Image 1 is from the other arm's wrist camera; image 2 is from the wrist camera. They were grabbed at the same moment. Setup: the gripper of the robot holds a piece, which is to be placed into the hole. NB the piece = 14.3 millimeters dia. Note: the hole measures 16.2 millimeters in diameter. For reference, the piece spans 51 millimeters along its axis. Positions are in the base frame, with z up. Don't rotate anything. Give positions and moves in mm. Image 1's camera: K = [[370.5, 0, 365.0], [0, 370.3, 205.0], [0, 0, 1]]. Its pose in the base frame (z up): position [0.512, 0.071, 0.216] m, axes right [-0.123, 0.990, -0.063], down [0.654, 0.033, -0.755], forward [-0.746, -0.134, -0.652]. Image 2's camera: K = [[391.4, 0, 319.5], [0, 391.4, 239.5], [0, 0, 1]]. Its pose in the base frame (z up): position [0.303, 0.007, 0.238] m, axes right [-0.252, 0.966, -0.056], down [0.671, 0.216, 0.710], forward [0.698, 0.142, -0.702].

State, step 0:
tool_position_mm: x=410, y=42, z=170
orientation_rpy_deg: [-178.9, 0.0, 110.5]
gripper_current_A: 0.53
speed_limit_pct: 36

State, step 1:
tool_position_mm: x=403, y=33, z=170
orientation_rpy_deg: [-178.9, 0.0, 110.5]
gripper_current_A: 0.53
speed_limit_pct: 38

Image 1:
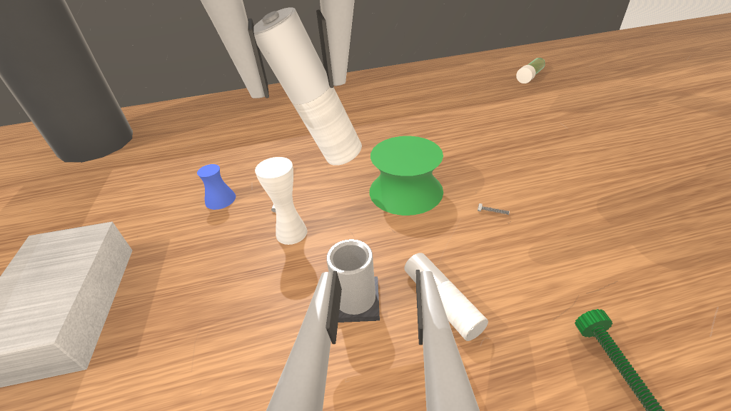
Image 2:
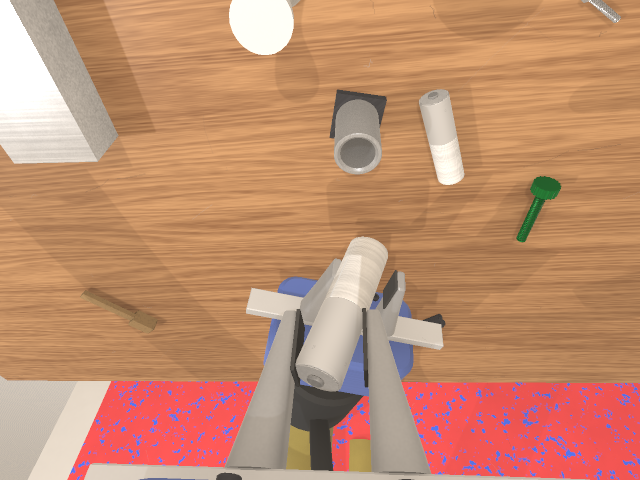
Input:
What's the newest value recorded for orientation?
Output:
[-178.9, 0.0, 110.5]
